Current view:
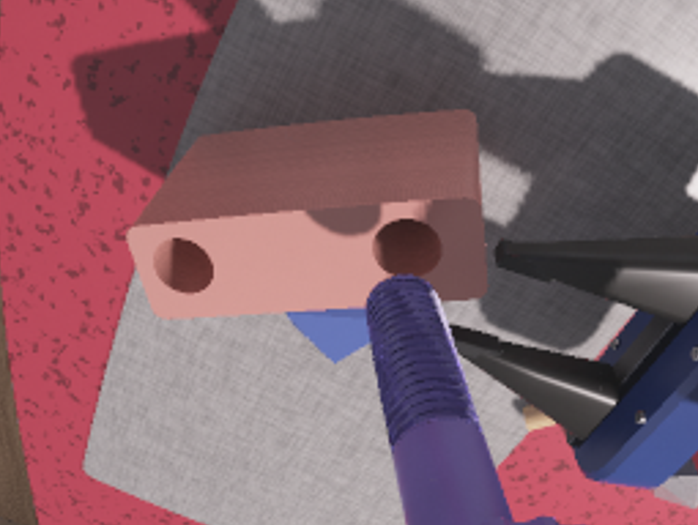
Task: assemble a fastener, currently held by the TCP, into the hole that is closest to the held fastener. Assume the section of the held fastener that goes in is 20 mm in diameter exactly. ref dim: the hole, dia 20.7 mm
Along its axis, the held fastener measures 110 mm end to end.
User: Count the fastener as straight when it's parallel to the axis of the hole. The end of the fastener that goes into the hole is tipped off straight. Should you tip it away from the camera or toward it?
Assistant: toward
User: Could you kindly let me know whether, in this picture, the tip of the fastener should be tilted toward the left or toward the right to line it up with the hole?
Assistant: The tip should be tilted toward the right.
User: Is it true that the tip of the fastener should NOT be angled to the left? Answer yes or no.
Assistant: yes
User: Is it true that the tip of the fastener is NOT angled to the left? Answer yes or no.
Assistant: no
